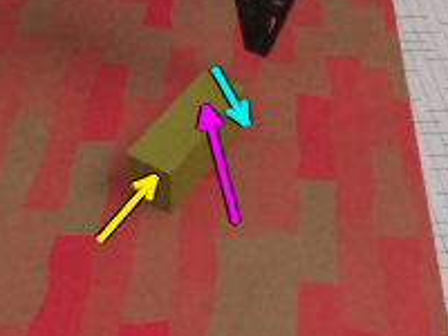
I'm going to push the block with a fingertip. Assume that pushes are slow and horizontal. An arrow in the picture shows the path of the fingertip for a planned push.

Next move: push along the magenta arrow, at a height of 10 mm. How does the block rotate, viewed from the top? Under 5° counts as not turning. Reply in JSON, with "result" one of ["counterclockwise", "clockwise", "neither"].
{"result": "counterclockwise"}
